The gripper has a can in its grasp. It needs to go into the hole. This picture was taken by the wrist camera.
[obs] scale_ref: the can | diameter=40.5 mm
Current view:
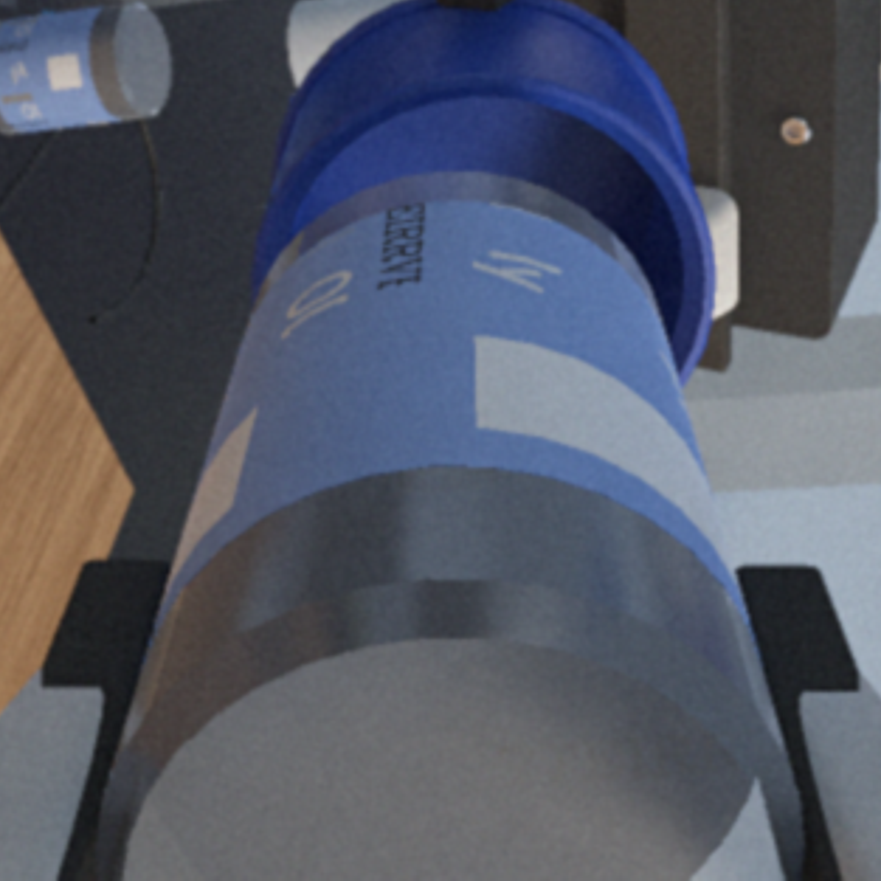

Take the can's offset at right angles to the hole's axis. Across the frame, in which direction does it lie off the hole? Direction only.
left
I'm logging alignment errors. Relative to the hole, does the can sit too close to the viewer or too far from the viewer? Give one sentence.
It sits too close to the viewer.
